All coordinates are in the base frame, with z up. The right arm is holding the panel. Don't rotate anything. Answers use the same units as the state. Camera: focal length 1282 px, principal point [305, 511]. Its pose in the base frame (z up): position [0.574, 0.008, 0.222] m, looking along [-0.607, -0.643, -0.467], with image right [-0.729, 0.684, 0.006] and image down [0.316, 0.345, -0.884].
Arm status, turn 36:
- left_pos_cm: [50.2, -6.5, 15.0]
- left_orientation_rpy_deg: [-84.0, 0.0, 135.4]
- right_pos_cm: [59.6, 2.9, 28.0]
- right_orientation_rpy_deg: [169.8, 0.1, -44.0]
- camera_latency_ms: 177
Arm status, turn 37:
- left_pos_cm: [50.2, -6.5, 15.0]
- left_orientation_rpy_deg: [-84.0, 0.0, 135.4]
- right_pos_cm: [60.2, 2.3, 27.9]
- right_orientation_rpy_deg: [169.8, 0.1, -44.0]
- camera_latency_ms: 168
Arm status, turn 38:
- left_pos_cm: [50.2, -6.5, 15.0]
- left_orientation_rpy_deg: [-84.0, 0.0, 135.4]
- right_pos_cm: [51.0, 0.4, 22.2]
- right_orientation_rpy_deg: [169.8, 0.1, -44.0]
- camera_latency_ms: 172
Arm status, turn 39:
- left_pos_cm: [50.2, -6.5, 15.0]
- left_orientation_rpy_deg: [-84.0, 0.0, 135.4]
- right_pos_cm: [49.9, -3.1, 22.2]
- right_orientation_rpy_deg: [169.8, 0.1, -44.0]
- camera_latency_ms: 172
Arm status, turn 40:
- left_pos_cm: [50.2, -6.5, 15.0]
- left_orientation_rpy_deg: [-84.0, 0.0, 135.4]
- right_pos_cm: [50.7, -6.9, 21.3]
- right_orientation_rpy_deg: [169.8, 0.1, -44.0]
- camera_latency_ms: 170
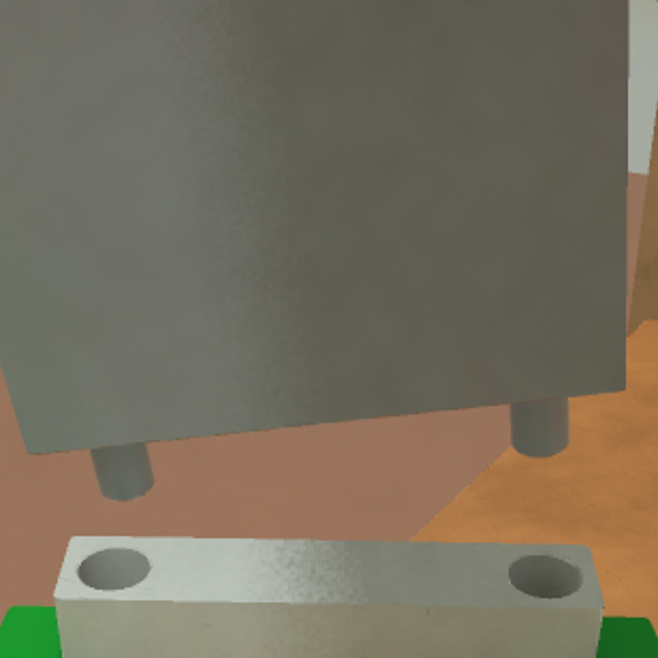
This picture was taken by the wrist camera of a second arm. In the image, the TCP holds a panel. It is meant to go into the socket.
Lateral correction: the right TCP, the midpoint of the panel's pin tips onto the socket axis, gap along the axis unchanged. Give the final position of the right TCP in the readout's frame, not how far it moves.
[51.3, -6.3, 21.2]
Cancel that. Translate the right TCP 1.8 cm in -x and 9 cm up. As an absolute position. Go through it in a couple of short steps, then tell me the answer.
Now at [50.7, -6.9, 21.3]
Move by [-1.8, 0.0, 9.0]
x: 50.7 - 1.8 = 48.9
y: -6.9 + 0.0 = -6.9
z: 21.3 + 9.0 = 30.3
Answer: [48.9, -6.9, 30.3]
